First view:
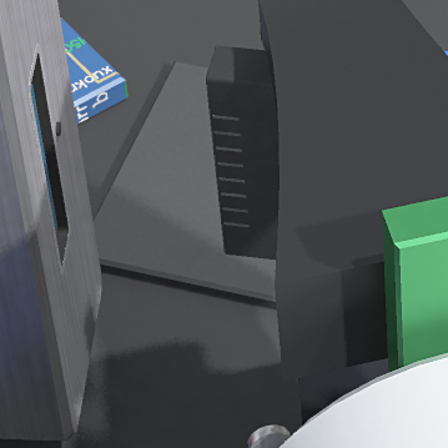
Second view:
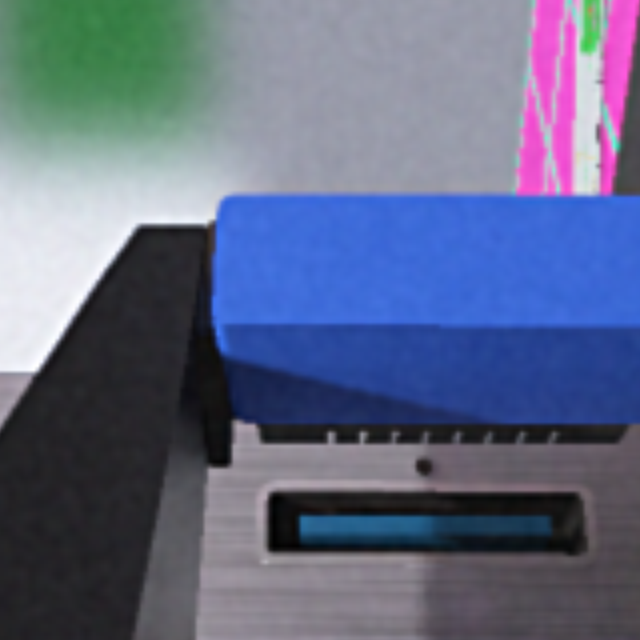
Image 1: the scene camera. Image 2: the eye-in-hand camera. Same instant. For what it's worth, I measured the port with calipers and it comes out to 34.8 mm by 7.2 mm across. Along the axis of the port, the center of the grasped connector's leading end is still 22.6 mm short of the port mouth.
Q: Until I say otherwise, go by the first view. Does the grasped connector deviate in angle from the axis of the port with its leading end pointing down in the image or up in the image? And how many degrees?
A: 4° up
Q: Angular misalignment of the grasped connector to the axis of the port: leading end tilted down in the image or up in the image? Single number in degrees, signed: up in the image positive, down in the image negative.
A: 4
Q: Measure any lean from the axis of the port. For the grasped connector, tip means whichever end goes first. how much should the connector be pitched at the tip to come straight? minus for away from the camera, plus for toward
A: +4°
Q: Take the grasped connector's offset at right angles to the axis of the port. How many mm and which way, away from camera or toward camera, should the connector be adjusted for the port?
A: 2 mm toward the camera.
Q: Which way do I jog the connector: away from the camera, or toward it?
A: toward
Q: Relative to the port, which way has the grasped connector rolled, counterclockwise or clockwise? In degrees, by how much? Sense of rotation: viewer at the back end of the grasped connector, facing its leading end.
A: 0°
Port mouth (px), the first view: (50, 162)
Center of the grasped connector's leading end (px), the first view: (220, 152)
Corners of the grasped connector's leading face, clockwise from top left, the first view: (215, 42), (234, 221), (224, 256), (204, 78)
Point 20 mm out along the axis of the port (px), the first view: (198, 166)
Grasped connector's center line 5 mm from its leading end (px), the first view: (256, 156)
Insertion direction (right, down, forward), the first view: [-1.00, -0.03, 0.03]
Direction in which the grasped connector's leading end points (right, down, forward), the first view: [-0.99, -0.11, 0.10]
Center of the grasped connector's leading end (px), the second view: (438, 411)
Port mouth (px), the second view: (425, 522)
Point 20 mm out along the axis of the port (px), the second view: (437, 448)
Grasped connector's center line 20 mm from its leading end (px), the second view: (455, 332)
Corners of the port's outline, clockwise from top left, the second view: (267, 490), (582, 491), (589, 555), (265, 554)
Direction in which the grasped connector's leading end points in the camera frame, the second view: [0.01, 0.44, 0.90]
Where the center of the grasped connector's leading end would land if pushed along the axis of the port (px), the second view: (424, 499)
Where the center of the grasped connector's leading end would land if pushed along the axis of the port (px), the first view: (53, 148)
